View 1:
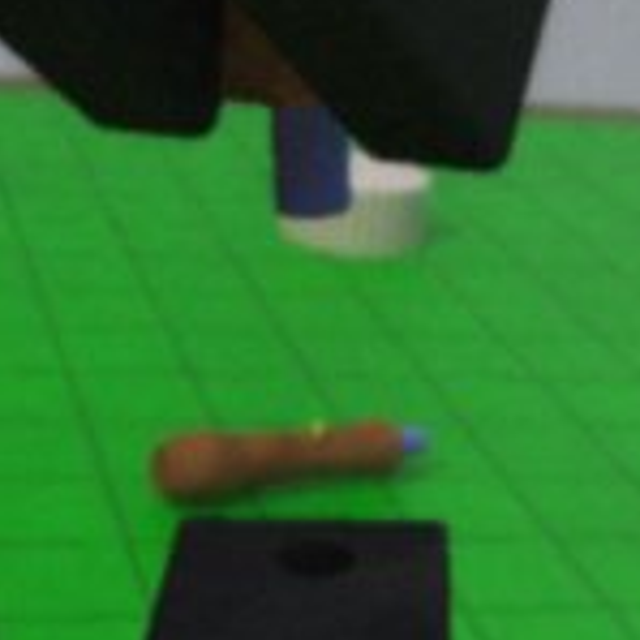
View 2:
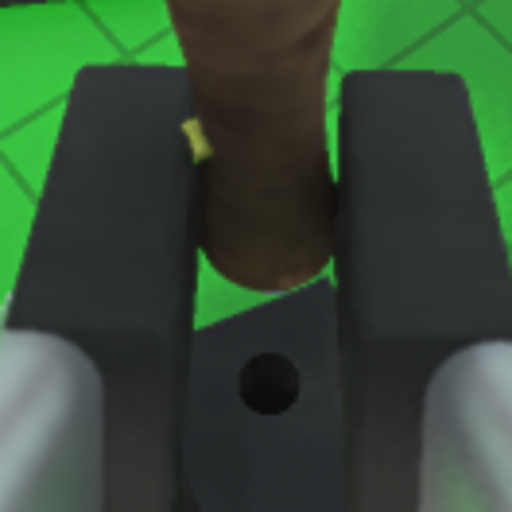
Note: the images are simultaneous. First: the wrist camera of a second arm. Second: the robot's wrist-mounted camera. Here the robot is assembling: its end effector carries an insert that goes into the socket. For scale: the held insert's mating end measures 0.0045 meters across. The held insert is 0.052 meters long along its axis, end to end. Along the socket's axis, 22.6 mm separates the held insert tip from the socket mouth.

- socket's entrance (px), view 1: (315, 558)
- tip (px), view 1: (313, 210)
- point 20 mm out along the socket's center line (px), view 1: (312, 252)
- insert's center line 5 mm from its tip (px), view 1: (309, 125)
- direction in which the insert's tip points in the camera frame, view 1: [0.04, 0.95, 0.32]
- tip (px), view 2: (272, 266)
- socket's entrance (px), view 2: (268, 383)
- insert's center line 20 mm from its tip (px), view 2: (263, 129)
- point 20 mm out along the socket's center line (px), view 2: (271, 281)
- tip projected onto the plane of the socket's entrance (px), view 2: (269, 383)
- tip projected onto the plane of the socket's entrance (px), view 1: (315, 558)
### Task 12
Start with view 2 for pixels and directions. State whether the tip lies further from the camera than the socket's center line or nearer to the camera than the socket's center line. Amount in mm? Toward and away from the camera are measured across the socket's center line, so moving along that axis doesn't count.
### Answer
further, 0.1 mm
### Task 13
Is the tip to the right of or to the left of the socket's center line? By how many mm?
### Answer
0.0 mm
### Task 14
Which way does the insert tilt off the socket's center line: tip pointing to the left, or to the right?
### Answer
right
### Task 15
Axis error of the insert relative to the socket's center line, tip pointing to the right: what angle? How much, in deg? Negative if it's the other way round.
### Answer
2
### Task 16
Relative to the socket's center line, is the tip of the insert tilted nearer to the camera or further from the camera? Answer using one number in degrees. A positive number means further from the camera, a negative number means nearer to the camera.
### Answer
-1
